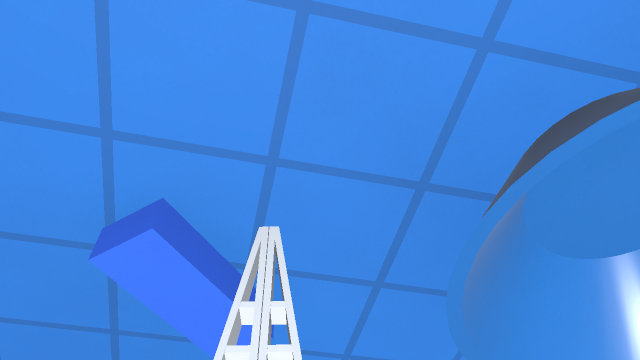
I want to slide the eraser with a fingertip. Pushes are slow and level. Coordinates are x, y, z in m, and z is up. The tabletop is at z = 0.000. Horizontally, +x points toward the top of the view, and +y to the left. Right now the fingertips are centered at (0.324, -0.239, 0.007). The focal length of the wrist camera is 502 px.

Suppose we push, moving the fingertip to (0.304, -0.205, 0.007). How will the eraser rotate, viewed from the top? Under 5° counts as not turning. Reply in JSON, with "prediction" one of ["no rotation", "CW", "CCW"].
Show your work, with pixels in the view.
The push goes from (269, 233) to (155, 286).
In the view, it goes mostly left.
The center of mass is at (191, 286).
The push's line passes above the center of mass.
Pushing left, above the center of mass, turns it counterclockwise.
Answer: {"prediction": "CCW"}

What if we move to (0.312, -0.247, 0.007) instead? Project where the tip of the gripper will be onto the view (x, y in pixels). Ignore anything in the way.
(301, 263)

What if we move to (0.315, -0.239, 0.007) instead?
(273, 257)

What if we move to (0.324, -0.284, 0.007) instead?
(442, 230)
